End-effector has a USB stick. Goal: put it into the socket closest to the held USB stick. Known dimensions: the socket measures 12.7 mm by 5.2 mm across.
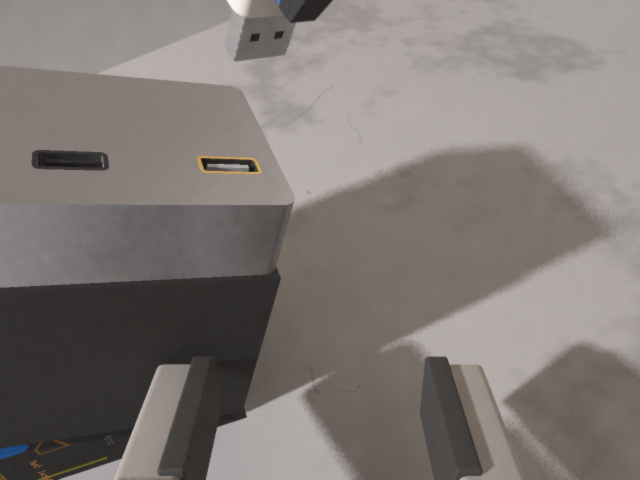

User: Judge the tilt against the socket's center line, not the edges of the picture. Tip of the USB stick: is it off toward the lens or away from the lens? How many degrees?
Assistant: Away from the lens, 17°
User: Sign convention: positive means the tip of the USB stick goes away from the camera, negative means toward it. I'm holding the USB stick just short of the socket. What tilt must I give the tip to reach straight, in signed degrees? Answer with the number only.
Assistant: -17
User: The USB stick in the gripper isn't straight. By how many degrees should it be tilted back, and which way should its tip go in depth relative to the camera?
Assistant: 17°, tip toward the camera
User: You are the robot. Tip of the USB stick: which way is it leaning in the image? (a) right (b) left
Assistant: b
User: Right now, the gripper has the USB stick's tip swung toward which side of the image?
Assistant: Left
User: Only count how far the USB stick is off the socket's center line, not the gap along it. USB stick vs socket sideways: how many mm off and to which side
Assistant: 1 mm, right
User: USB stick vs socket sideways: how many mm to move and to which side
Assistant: 1 mm, left
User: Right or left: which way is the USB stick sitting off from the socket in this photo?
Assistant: right
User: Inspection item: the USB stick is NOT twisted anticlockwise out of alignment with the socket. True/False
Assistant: False
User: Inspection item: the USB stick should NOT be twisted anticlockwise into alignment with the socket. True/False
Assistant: True
